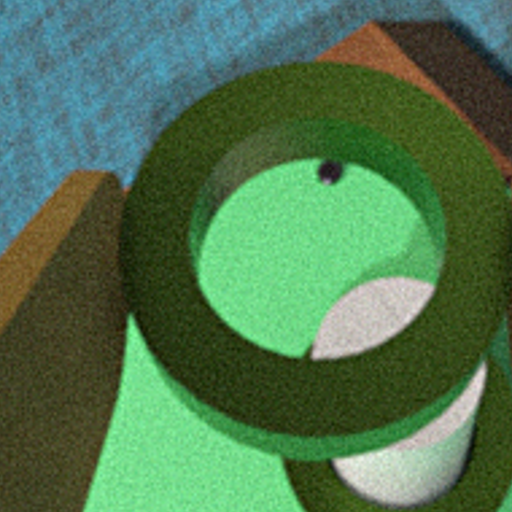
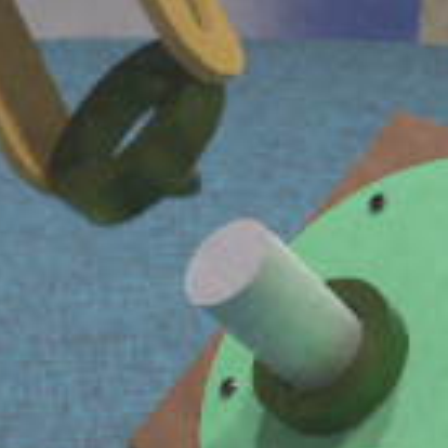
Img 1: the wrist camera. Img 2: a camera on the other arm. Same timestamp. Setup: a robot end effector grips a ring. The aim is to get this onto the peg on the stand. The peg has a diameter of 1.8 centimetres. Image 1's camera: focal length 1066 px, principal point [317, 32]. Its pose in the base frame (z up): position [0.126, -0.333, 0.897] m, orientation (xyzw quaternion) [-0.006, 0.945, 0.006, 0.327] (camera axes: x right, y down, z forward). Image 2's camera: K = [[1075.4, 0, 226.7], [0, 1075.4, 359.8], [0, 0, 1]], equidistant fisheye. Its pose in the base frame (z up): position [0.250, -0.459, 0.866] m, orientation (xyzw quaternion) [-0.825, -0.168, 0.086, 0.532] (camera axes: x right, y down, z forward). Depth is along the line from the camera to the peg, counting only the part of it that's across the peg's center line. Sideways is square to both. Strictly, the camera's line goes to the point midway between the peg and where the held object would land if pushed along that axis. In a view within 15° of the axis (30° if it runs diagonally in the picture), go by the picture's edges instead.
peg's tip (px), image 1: [398, 360]
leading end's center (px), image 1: [317, 266]
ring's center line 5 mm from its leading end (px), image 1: [317, 243]
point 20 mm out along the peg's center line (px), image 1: [398, 295]
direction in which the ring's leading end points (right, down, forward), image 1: [0.00, 0.55, 0.84]
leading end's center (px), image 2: [152, 145]
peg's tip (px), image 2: [225, 261]
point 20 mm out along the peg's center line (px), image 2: [149, 192]
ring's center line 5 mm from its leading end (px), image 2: [129, 126]
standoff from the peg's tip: 27 mm
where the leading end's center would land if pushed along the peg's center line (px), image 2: [256, 244]
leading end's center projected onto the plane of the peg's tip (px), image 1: [334, 361]
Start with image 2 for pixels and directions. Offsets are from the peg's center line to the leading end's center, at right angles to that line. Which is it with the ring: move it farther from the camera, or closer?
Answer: Move it farther from the camera, 3 mm.
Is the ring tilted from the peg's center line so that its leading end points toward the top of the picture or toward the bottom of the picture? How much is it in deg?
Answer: 3.1° up
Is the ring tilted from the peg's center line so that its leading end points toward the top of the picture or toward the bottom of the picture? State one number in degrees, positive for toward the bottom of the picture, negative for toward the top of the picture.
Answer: -3.1
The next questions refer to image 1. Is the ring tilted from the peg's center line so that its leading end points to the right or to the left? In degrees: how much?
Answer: 3.6° left
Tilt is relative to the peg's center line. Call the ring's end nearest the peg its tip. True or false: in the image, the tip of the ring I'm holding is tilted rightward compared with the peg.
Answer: False
